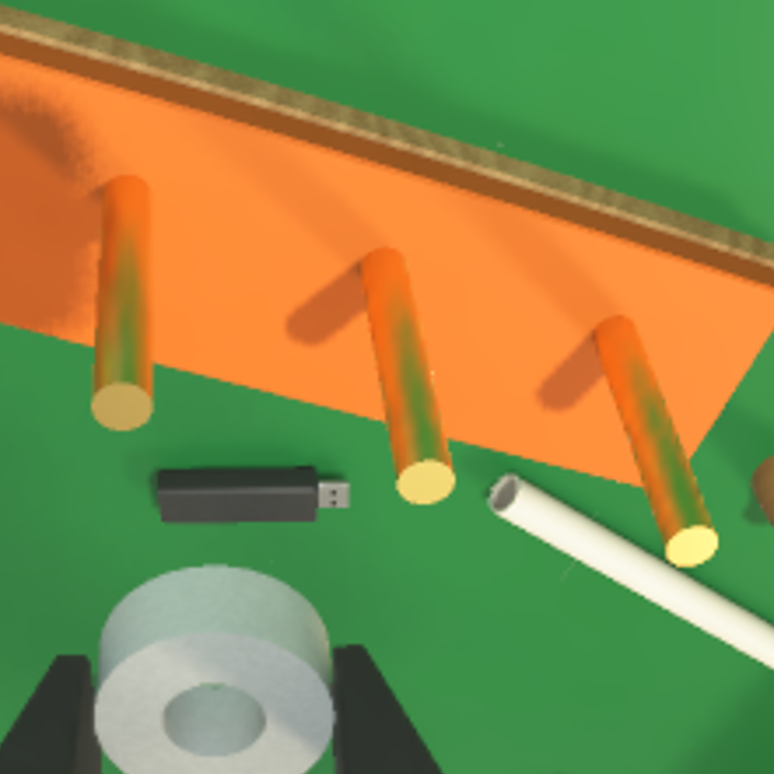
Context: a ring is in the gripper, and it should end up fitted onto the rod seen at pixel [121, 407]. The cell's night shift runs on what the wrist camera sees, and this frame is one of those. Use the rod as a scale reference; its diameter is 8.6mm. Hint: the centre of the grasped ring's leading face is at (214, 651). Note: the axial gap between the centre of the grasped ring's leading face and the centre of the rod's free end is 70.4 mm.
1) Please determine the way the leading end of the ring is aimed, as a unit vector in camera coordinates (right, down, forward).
[0.01, -0.52, 0.85]
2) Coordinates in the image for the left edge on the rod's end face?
(91, 407)
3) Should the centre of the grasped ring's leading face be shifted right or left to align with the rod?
Left
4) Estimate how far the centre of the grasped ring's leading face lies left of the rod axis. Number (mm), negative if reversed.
-10.5
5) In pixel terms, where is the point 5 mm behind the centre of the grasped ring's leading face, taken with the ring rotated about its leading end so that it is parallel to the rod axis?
(216, 690)
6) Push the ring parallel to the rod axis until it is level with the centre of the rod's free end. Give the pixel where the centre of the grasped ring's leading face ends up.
(198, 254)
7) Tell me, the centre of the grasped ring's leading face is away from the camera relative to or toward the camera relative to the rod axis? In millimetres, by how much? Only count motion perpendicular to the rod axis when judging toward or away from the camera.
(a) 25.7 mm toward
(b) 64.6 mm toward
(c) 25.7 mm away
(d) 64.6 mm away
a
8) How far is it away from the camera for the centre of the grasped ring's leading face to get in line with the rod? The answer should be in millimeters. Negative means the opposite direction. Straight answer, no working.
25.7
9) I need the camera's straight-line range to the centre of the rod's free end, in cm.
23.0 cm
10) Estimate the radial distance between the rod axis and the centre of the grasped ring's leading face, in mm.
27.8 mm
